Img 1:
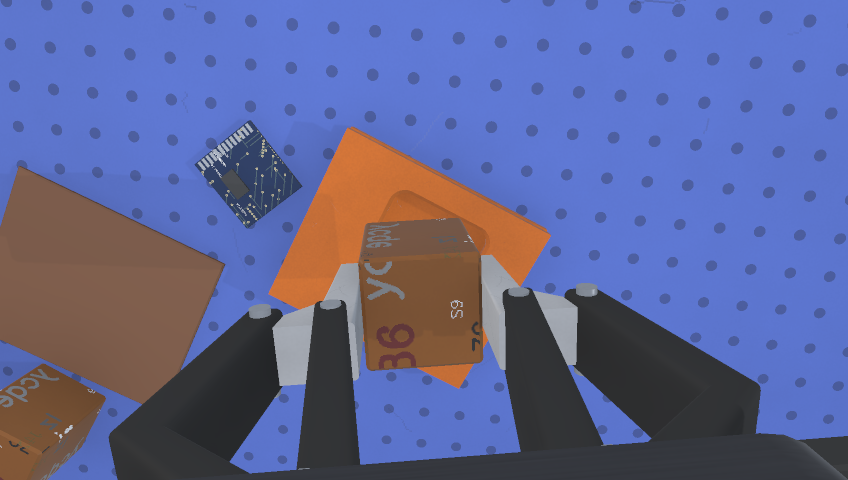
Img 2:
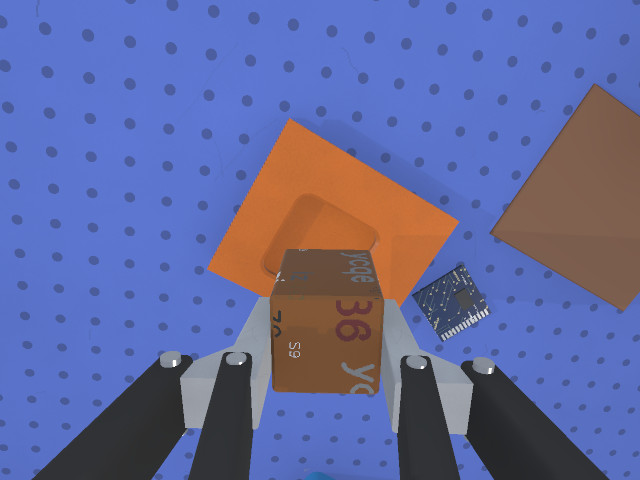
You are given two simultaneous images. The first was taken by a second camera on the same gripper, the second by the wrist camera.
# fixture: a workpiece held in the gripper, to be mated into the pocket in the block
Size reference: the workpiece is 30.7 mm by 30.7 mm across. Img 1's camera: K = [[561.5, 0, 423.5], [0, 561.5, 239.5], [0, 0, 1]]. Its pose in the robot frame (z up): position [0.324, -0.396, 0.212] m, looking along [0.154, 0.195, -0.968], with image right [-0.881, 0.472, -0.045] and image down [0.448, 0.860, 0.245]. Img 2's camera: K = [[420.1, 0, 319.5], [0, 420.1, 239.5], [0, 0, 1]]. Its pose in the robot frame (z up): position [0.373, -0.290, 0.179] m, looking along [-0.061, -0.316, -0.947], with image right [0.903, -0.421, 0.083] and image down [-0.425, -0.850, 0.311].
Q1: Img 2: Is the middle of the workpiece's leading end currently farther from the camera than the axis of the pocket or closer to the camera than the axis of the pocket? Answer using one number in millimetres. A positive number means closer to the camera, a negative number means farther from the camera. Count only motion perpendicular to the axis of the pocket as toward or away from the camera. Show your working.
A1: Img 2: leading end at x=327, y=288, pocket at x=320, y=252
Img 1: leading end at x=415, y=265, pocket at x=421, y=257
Let g be the gap along the axis, d the offset away from img 2's camera, and s the offset to the right in img 2
s ≈ -0.6 mm
In img 2 it looks 13.4 mm out along the axis: 0.35 g + 0.94 d = 13.4
In img 1 it looks 3.1 mm out along the axis: 0.28 g - 0.86 d + 0.42 s = 3.1
Solving: g = 26.0 mm, d = 4.6 mm
=> -4.6
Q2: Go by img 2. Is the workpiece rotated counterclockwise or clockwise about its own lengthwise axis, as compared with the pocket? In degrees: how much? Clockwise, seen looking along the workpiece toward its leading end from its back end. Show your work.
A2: Across its leading end, its midline runs from x=288, y=287 to x=366, y=288
Matched to the pocket, that would run from x=293, y=269 to x=360, y=306
So it's rolled about 30° counterclockwise
=> 30° counterclockwise
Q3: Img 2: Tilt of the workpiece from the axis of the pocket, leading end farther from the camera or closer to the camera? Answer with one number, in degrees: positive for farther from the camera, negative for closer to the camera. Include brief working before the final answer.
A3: Leading end at x=327, y=288
30 mm back along its center line: x=326, y=328
If it were straight, that would be at x=337, y=330
The difference has a component of 3.5 px closer to the camera
At about 2.94 px/mm, that's 3.5 / 2.94 = 1.2 mm
Its back end leans asin(1.2 / 30) = 2° that way, so its leading end points farther from the camera
=> 2
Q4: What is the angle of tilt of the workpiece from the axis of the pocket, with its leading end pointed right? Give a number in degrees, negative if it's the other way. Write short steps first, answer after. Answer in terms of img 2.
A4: Leading end at x=327, y=288
30 mm back along its center line: x=326, y=328
If it were straight, that would be at x=337, y=330
The difference has a component of 9.9 px left
At about 3.34 px/mm, that's 9.9 / 3.34 = 3.0 mm
Its back end leans asin(3.0 / 30) = 6° that way, so its leading end points right
=> 6
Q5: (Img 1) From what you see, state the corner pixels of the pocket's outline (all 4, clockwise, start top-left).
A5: x=399, y=188, x=491, y=236, x=442, y=322, x=353, y=276
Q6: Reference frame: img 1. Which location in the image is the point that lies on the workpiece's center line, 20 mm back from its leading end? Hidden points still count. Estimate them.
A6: x=418, y=286
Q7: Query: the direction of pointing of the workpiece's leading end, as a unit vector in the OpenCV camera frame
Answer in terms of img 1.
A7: [-0.06, -0.26, 0.96]
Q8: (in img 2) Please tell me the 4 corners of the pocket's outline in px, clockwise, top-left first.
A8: x=303, y=191, x=381, y=235, x=335, y=306, x=258, y=268
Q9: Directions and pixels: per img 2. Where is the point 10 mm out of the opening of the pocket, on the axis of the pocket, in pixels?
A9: x=322, y=260
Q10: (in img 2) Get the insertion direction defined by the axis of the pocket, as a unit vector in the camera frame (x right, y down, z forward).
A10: [-0.08, -0.31, 0.95]
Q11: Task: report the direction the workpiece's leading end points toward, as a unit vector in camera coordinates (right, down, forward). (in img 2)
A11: [0.02, -0.30, 0.95]
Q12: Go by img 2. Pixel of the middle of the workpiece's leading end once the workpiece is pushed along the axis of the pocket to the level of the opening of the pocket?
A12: x=321, y=262
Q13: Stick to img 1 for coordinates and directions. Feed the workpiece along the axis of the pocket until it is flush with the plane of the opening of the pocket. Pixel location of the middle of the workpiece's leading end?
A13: x=419, y=245
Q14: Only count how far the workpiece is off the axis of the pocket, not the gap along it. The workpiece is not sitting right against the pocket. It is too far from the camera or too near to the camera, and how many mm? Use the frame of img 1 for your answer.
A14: Too near to the camera, by 4.4 mm.
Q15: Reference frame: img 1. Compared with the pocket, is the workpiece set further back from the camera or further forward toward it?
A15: Further forward
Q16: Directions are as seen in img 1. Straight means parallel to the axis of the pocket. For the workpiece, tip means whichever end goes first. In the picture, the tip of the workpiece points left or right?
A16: left
